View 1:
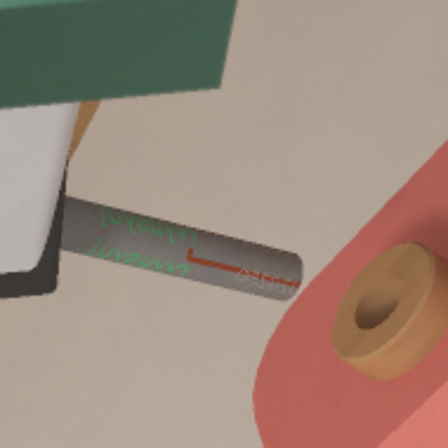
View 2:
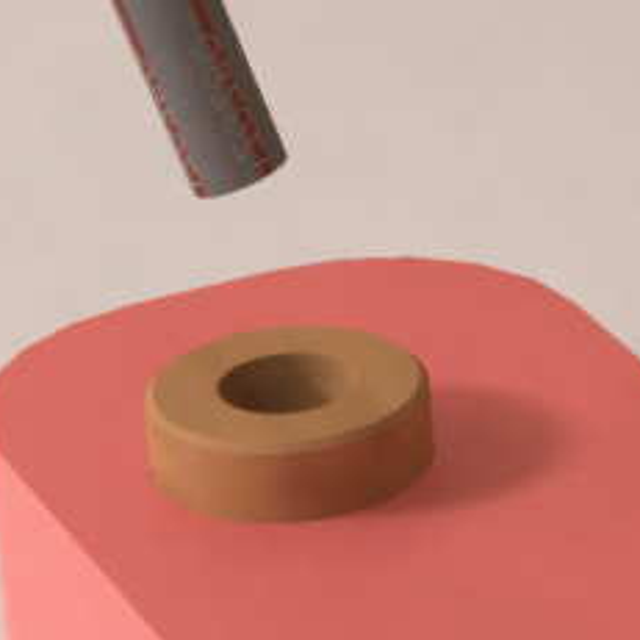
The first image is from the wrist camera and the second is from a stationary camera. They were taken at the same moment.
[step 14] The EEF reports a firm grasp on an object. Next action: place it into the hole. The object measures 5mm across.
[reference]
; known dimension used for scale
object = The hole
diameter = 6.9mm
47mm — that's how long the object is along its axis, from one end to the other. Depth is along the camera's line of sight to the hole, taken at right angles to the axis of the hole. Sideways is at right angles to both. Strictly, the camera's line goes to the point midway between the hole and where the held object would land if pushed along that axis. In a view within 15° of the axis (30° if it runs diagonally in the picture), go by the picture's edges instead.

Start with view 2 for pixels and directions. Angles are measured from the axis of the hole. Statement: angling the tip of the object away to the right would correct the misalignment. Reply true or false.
false
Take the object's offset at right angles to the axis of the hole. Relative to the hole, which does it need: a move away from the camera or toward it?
toward
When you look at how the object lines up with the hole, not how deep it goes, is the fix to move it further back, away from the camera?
No
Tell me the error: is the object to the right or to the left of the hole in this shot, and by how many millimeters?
To the left, 1.3 millimeters
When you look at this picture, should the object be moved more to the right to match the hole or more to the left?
right
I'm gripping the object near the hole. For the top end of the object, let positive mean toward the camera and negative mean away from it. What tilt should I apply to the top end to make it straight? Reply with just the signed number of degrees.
7
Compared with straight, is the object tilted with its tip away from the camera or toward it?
It's tilted with its tip toward the camera.
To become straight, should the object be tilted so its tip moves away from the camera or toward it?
It should be tilted so its tip moves away from the camera.
